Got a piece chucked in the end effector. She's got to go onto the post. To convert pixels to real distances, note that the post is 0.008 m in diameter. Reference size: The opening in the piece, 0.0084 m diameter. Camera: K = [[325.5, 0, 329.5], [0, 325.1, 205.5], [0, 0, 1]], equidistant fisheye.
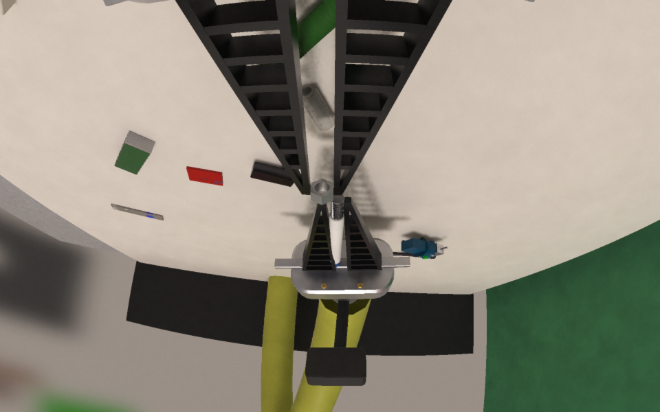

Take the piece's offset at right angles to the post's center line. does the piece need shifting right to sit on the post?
yes

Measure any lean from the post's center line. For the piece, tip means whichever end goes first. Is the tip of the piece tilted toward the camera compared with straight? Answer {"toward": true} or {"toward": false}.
{"toward": true}

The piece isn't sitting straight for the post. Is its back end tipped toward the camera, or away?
Away

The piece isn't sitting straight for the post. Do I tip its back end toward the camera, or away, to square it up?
Toward
